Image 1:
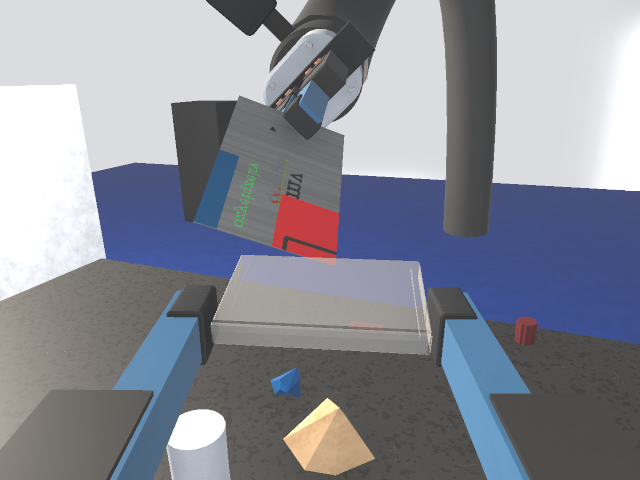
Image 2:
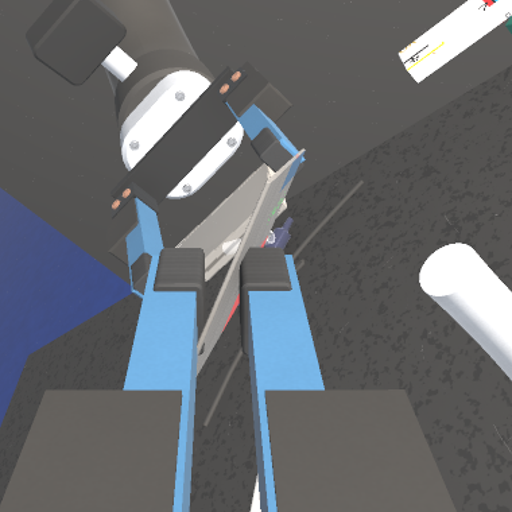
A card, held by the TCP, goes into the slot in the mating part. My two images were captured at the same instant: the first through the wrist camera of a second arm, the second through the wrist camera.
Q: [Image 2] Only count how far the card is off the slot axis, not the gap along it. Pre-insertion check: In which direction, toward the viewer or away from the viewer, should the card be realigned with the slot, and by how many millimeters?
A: Away from the viewer, 15 mm

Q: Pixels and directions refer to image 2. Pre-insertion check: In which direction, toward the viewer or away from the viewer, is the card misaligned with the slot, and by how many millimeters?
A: Toward the viewer, 15 mm

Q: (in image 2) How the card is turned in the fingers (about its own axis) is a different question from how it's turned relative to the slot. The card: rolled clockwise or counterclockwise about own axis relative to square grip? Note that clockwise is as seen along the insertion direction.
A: clockwise

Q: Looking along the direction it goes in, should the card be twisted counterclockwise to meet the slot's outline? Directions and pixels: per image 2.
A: No.

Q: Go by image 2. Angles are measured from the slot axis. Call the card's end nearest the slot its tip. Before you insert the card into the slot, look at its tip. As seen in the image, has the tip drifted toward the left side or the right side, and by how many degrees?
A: The right side, 10 degrees

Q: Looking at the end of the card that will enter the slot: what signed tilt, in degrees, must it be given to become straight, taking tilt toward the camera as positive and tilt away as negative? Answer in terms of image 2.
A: 13°

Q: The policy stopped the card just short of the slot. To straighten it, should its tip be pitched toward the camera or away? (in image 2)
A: Its tip should be pitched toward the camera.

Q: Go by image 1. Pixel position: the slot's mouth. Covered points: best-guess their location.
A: (329, 265)

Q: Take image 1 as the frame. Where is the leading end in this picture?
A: (266, 244)

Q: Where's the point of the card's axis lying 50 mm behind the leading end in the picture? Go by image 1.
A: (283, 161)

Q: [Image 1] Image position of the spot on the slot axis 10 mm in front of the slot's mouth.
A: (331, 250)

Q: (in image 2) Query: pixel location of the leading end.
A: (270, 228)

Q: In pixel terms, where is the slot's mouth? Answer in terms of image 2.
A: (217, 259)

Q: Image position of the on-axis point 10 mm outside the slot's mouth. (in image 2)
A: (217, 273)

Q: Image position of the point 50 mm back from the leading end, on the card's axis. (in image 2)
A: (244, 266)

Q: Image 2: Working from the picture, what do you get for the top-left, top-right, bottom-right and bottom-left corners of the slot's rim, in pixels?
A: (164, 306), (271, 207), (274, 209), (167, 308)

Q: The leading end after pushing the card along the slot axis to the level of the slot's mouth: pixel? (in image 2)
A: (267, 213)

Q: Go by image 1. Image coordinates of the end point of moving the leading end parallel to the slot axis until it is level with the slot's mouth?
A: (260, 262)

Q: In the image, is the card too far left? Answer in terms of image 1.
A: Yes
